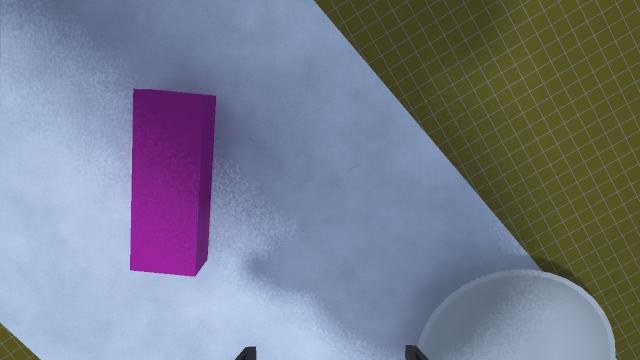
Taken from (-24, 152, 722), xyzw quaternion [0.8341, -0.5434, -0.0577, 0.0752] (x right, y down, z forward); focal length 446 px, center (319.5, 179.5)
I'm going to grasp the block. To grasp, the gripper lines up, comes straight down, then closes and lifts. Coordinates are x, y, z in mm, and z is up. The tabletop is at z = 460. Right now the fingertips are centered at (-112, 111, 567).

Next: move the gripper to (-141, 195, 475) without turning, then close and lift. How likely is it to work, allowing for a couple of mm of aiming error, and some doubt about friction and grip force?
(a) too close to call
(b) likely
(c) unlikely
b

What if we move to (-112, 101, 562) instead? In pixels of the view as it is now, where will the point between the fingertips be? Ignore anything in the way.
(355, 355)

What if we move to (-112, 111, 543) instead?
(330, 320)

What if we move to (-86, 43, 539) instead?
(494, 326)

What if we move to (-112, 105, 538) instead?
(343, 320)

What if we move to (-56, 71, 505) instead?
(448, 218)

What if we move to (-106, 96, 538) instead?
(367, 316)

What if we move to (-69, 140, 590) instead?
(303, 243)
